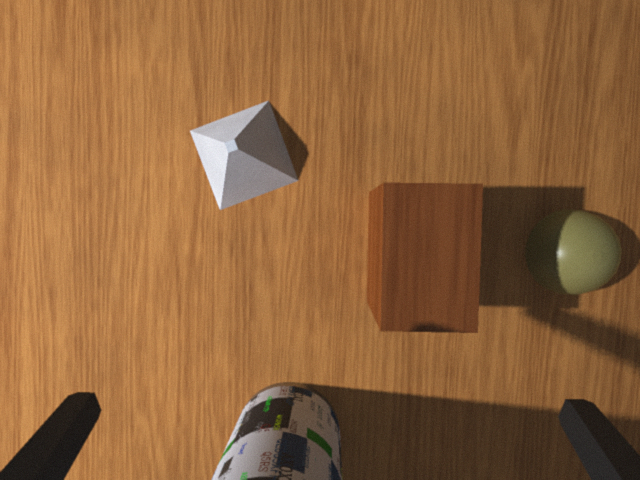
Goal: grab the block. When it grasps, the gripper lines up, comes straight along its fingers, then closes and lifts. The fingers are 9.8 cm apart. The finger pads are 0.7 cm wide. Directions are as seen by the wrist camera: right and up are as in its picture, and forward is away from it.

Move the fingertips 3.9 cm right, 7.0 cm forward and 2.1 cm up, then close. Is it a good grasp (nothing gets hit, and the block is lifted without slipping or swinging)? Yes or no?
Yes

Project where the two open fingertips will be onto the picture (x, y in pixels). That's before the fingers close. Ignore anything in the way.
(298, 275) and (553, 277)

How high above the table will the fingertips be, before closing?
4.8 cm

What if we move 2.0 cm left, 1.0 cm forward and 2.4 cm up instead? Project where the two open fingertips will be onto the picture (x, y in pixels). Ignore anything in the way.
(39, 284) and (450, 287)
